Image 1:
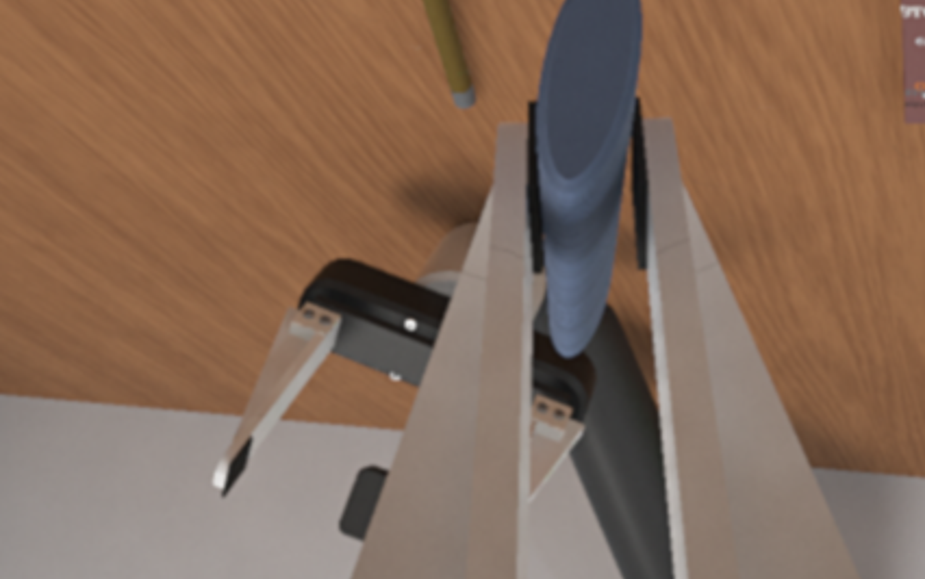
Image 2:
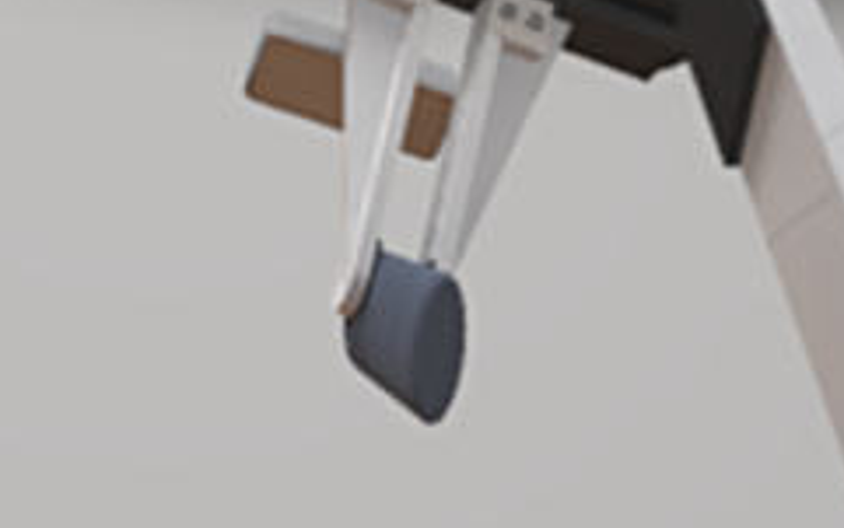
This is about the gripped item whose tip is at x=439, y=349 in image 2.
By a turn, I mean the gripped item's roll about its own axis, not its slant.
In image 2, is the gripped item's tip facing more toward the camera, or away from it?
Toward

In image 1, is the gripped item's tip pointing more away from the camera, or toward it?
Away

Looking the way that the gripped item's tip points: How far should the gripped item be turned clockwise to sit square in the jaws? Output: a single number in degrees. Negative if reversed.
-12
